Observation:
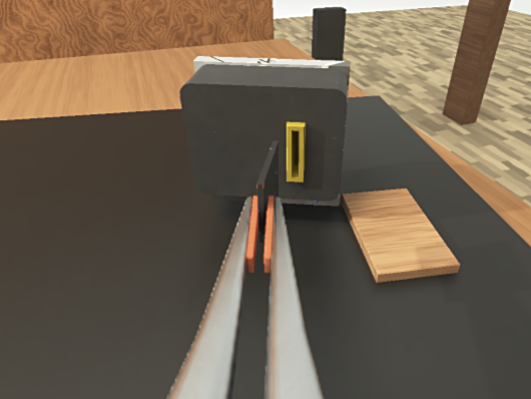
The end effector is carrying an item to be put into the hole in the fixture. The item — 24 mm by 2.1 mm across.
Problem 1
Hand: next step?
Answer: Move the item 6.8 mm right and 9.5 mm to the far side. Then guide it straight in.
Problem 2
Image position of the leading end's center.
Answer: x=276, y=168
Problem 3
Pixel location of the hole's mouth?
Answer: x=295, y=155
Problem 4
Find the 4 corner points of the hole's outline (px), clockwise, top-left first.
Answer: x=291, y=130, x=299, y=130, x=298, y=178, x=291, y=178
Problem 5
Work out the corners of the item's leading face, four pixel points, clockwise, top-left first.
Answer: x=273, y=140, x=278, y=140, x=278, y=194, x=273, y=193
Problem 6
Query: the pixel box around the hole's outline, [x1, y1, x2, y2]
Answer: [291, 130, 299, 178]
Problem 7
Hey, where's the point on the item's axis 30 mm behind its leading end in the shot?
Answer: x=262, y=211
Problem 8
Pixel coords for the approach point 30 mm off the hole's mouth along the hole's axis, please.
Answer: x=288, y=190
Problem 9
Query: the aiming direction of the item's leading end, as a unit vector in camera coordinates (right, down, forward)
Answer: [0.11, -0.56, 0.82]
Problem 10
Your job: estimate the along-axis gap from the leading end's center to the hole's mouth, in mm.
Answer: 30.9 mm
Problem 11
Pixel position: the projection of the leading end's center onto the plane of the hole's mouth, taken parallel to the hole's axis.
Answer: x=284, y=134
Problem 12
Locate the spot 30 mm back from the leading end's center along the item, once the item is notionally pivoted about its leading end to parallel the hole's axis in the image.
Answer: x=264, y=213
